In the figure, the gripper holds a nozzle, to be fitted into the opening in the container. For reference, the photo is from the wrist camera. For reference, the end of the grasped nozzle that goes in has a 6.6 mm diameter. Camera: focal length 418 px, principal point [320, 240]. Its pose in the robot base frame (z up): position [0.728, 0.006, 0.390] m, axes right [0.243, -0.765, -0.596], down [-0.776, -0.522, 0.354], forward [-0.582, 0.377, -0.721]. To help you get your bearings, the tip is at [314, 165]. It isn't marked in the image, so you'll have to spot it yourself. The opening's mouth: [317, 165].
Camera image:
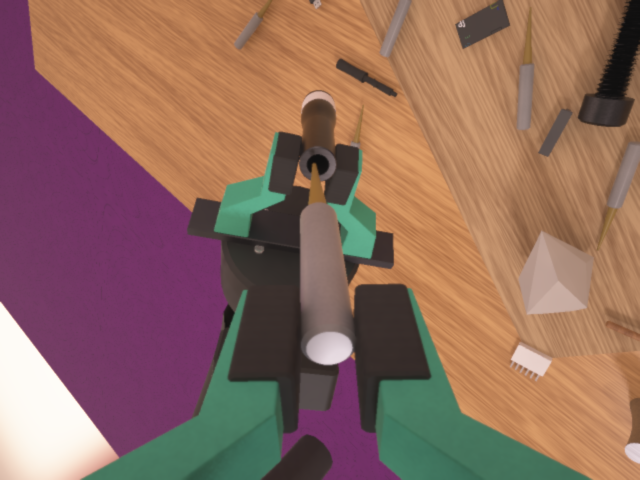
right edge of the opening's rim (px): [329, 165]
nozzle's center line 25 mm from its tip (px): [316, 194]
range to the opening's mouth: 16.0 cm
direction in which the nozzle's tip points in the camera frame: [-0.04, -0.53, 0.85]
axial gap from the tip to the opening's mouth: 4 mm
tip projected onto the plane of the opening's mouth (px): [314, 161]

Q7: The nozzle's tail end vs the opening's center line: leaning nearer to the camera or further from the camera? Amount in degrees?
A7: 1° nearer

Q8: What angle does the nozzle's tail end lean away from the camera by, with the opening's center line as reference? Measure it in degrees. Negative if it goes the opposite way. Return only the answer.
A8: -1

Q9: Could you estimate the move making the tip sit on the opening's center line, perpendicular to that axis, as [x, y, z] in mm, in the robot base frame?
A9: [-1.1, -1.4, -0.9]

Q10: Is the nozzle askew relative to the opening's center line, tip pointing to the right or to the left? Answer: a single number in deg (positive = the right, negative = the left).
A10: -2

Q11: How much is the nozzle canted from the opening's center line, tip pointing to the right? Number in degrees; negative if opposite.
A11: -2

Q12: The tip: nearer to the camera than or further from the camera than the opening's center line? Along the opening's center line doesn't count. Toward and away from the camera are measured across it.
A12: nearer

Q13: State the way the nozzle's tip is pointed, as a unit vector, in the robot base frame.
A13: [-0.09, 0.63, -0.77]

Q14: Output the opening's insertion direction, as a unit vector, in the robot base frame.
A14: [-0.07, 0.60, -0.80]
